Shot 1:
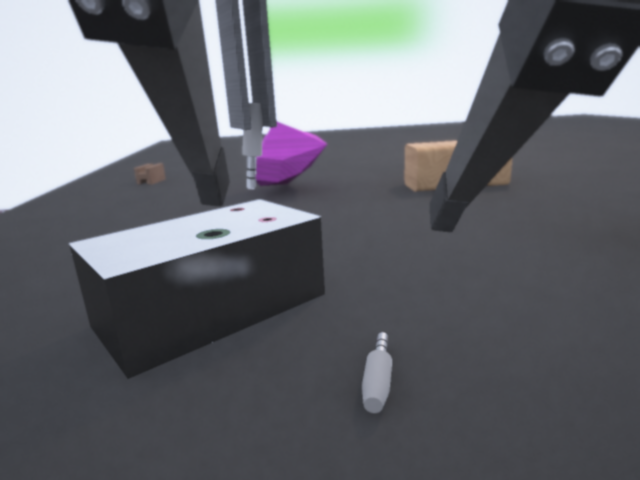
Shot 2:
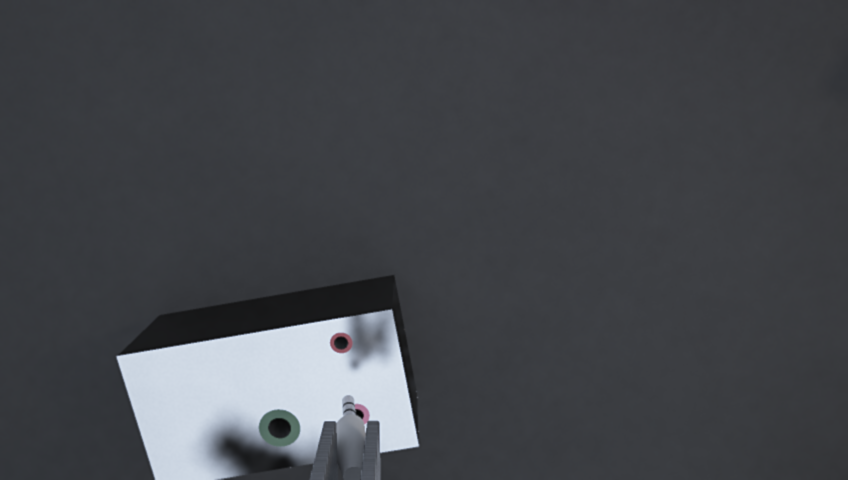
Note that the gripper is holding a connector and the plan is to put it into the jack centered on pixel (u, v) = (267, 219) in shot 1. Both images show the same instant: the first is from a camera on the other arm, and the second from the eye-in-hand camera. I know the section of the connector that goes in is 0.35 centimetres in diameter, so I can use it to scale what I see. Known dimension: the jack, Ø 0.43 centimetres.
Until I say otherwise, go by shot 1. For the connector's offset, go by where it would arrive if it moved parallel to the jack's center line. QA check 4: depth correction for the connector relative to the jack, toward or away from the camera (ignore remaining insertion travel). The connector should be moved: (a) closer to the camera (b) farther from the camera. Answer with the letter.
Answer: a

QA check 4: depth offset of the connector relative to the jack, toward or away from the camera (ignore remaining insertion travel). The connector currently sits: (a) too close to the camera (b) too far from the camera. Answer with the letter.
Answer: b

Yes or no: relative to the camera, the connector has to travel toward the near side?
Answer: Yes

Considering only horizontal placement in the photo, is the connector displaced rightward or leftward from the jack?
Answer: It's displaced leftward.

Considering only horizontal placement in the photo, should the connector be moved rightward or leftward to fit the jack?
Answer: It should be moved rightward.

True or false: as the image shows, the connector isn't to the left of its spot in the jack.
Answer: False

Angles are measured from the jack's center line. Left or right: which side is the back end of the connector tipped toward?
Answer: Right

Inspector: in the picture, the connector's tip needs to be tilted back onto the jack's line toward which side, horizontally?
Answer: Right
